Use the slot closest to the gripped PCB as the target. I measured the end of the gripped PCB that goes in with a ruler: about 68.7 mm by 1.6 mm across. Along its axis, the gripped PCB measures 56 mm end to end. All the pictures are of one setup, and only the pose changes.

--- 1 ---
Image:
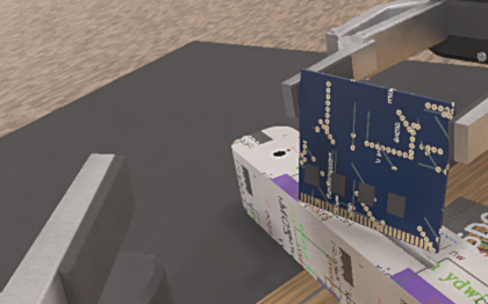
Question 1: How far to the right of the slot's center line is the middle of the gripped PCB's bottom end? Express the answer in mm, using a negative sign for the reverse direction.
-4.9
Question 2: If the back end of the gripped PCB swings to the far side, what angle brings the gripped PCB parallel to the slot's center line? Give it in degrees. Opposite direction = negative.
-8
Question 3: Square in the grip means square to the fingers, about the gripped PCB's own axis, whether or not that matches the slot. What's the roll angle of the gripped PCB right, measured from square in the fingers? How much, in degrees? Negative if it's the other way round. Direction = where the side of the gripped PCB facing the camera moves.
0
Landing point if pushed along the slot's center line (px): (363, 229)
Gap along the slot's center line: 2.3 mm

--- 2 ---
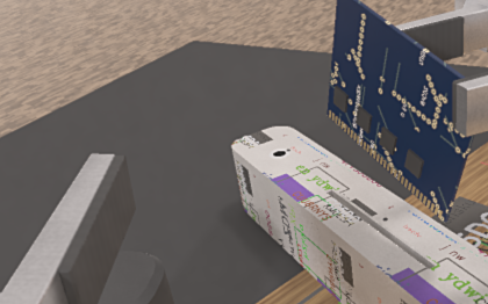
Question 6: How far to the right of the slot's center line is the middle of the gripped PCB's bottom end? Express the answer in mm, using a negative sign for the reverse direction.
4.4
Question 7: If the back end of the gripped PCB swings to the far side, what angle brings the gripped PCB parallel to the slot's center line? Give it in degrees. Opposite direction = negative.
15
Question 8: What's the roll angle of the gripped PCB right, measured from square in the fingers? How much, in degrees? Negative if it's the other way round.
13
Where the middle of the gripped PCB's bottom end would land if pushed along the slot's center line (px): (386, 224)
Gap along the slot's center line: 27.3 mm

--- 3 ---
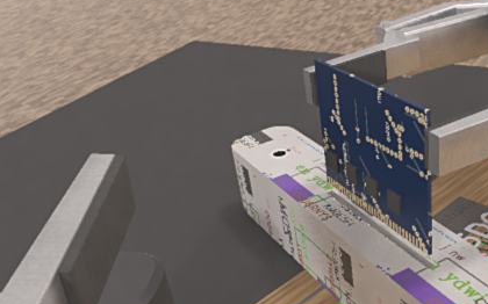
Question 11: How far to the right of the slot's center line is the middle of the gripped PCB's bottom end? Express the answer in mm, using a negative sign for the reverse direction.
0.0
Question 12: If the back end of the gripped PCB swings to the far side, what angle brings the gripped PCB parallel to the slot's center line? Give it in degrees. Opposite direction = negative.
0
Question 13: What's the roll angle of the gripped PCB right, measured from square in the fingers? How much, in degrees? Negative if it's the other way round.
0
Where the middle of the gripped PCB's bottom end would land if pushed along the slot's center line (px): (375, 224)
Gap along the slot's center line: 4.4 mm

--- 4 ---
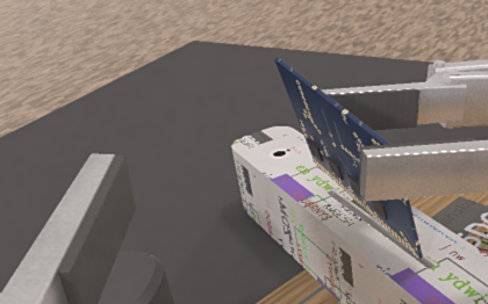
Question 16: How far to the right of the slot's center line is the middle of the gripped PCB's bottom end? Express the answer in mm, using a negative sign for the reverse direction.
-3.9
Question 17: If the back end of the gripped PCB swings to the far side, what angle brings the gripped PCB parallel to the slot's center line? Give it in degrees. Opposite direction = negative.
18
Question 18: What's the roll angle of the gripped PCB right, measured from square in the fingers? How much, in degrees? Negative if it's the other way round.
16
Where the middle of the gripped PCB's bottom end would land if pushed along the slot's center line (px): (365, 228)
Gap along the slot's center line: 10.7 mm

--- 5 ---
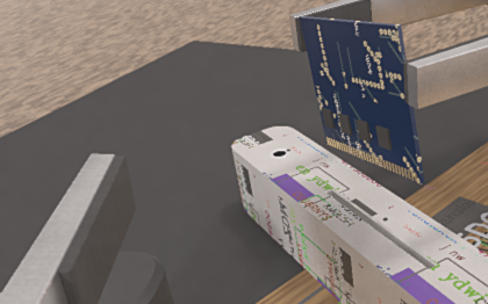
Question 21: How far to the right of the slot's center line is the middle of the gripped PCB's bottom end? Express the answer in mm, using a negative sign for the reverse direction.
-0.3
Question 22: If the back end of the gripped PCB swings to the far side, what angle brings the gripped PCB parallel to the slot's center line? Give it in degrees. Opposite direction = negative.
-6
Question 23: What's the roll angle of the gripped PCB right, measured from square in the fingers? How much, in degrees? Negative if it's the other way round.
0
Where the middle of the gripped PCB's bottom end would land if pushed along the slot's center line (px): (373, 208)
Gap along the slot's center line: 22.0 mm

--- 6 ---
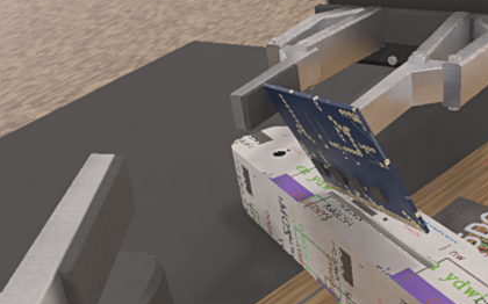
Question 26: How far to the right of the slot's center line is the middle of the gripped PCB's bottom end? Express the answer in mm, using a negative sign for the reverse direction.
-0.2
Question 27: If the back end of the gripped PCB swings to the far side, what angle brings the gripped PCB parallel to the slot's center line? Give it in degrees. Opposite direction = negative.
5
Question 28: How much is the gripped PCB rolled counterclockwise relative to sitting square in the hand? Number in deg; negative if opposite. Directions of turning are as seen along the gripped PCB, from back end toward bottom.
-22
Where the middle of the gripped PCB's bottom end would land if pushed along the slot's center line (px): (374, 223)
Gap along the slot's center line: 7.9 mm

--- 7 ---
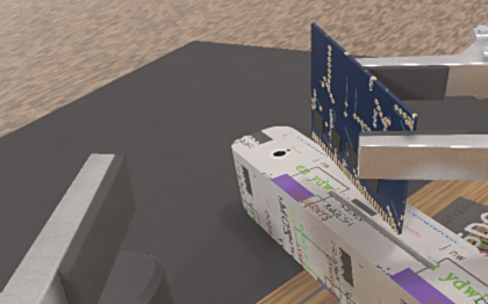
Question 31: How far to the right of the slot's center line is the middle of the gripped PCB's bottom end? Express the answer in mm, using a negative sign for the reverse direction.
-7.7
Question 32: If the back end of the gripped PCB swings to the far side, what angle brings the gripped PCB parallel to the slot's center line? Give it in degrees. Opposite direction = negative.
13
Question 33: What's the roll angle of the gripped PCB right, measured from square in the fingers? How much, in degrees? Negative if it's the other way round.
28
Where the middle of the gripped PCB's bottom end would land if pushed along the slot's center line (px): (354, 203)
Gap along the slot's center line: 10.7 mm

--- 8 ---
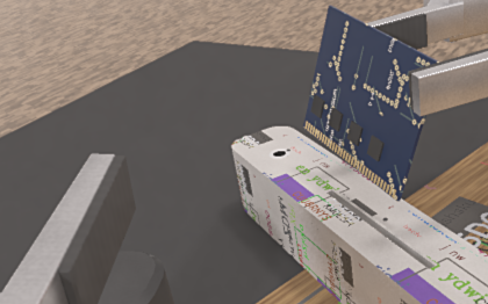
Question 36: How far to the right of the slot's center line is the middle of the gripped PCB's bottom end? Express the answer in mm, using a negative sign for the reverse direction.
-9.3
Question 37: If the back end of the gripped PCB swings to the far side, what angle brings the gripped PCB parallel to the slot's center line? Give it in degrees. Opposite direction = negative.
-3
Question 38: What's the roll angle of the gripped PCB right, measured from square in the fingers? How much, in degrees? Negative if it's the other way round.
12
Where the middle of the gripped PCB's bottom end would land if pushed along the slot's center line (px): (350, 191)
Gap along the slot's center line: 15.1 mm
